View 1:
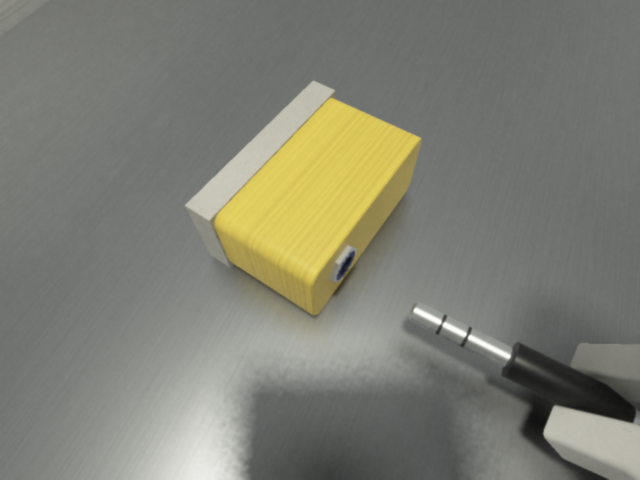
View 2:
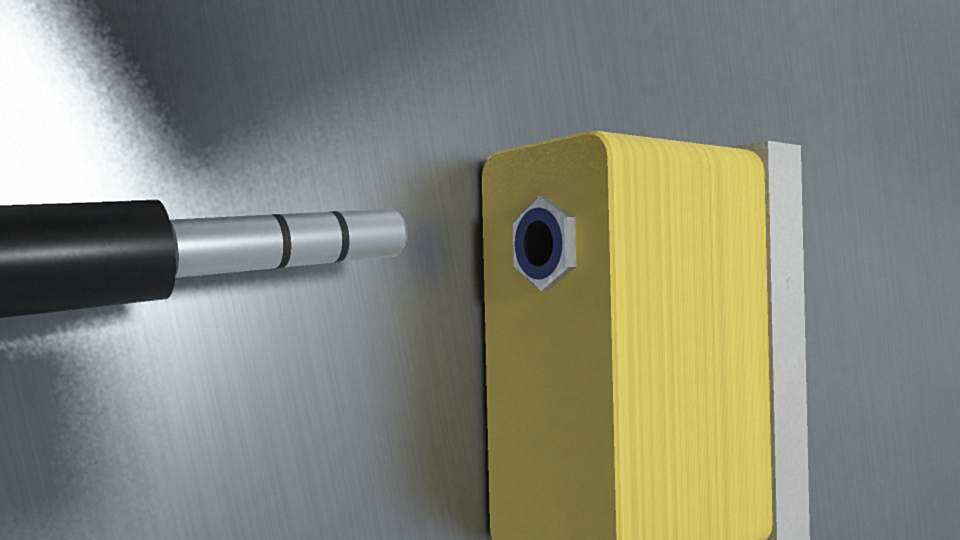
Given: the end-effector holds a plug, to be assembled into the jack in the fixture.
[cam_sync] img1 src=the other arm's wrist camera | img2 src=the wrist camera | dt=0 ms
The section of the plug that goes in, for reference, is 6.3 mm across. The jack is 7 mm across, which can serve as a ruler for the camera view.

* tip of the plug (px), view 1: (411, 309)
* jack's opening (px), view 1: (345, 265)
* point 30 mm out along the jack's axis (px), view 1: (430, 315)
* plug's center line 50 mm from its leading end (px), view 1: (585, 396)
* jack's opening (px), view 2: (537, 243)
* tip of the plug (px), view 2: (398, 232)
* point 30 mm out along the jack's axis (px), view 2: (360, 244)
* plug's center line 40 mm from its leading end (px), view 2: (54, 257)
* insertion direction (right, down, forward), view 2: [0.80, -0.02, 0.60]
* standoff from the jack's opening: 24.4 mm
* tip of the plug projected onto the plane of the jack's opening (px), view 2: (537, 233)
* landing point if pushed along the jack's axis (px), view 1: (343, 269)
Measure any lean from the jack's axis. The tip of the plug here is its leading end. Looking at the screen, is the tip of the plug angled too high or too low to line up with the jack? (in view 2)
Too high
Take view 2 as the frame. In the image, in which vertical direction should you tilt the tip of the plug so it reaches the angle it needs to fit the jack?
Down
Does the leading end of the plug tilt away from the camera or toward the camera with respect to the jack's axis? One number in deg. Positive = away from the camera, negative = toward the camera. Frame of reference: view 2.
+2
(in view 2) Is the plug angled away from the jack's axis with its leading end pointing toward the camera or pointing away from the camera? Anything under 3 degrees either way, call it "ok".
ok
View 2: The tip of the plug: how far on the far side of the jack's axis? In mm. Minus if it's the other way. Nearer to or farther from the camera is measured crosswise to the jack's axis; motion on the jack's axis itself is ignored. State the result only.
0.0
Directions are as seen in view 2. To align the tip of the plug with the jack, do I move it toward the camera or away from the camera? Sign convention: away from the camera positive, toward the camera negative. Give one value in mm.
0.0
